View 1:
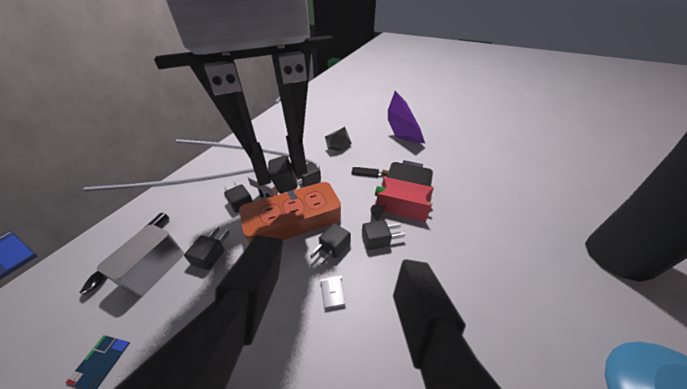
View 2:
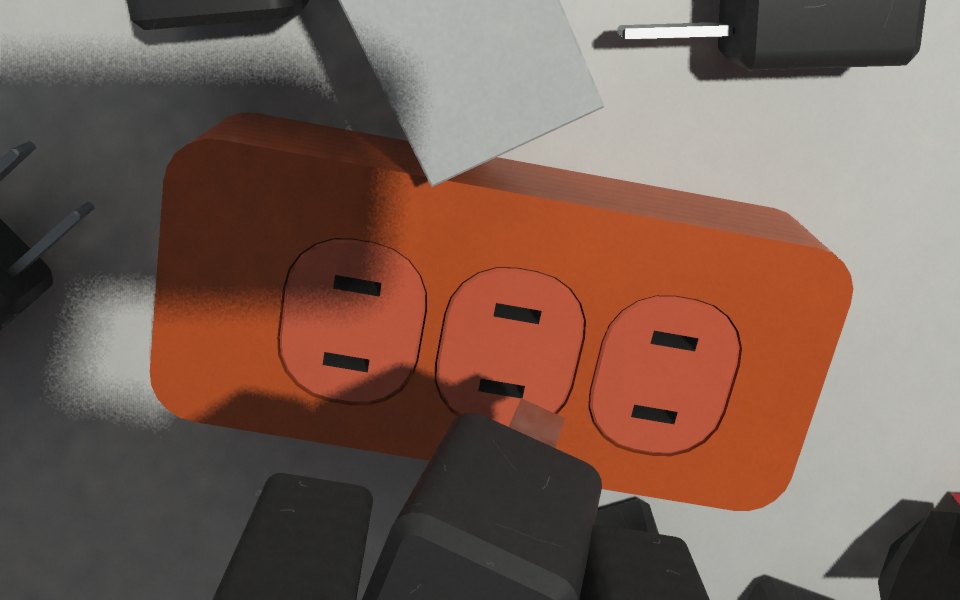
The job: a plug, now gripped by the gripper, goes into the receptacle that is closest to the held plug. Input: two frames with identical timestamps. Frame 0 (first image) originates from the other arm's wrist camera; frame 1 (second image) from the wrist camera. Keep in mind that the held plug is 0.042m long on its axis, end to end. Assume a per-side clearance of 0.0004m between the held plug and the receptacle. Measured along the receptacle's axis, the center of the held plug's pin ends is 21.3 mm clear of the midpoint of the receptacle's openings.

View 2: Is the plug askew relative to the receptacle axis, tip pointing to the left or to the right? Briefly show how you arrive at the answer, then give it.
Tip at (523, 450)
30 mm back along its center line: (474, 578)
If it were straight, that would be at (533, 590)
The difference has a component of 58.9 px to the left
At about 9.48 px/mm, that's 58.9 / 9.48 = 6.2 mm
Its tail end leans asin(6.2 / 30) = 12° that way, so its tip points to the right
=> right
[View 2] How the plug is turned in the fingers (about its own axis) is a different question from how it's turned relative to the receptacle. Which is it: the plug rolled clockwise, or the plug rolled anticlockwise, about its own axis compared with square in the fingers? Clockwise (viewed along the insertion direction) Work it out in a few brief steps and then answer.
Across its tip, its midline runs from (502, 440) to (545, 460)
Square in the fingers, that would run from (501, 444) to (546, 456)
So it's rolled about 10° clockwise
=> clockwise
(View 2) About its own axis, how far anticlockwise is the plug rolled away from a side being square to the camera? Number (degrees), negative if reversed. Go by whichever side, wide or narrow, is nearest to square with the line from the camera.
-3
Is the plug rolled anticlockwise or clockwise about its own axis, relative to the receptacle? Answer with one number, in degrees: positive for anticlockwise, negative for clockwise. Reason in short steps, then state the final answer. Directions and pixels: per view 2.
Across its tip, its midline runs from (502, 440) to (545, 460)
Matched to the receptacle, that would run from (501, 444) to (546, 456)
So it's rolled about 10° clockwise
=> -10
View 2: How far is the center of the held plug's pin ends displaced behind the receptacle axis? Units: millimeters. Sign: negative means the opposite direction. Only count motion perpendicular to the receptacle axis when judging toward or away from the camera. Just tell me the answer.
5.3
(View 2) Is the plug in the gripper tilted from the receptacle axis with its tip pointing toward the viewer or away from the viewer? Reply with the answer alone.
away
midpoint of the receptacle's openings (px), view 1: (293, 206)
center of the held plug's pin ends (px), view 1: (294, 194)
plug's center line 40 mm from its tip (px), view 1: (278, 166)
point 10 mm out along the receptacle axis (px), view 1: (292, 200)
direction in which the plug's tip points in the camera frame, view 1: [0.20, 0.63, 0.75]
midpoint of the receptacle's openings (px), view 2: (509, 351)
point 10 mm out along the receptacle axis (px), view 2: (511, 379)
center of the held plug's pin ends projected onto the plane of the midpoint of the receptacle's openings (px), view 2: (518, 382)
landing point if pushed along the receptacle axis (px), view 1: (296, 209)
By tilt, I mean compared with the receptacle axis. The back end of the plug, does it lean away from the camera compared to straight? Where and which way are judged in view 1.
No
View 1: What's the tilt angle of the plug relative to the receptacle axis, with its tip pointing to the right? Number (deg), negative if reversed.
12
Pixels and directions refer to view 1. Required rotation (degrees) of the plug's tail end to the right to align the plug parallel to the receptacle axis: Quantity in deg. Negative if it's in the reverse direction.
12
